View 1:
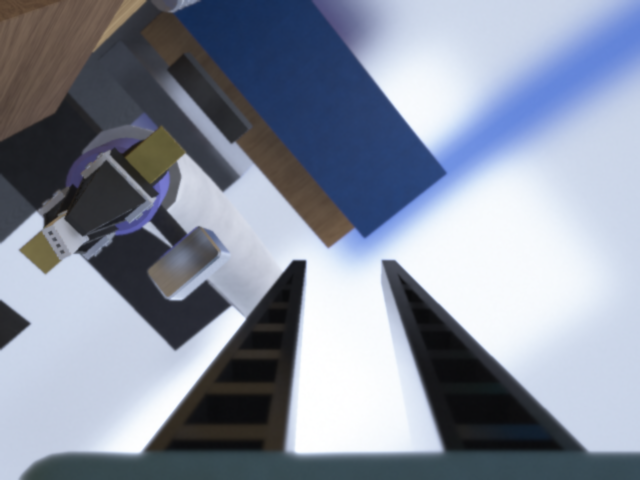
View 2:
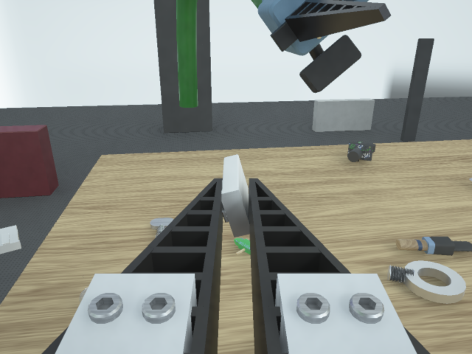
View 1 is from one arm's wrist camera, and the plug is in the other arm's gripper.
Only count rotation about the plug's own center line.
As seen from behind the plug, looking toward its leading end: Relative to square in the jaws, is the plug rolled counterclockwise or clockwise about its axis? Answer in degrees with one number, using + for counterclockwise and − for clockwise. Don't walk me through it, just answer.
15
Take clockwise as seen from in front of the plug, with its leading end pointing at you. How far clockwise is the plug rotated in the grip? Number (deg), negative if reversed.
15
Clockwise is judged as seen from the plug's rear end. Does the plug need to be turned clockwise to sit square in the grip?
Yes
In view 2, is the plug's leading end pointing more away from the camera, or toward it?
Away
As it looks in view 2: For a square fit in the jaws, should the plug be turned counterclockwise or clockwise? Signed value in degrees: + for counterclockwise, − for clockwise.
-15
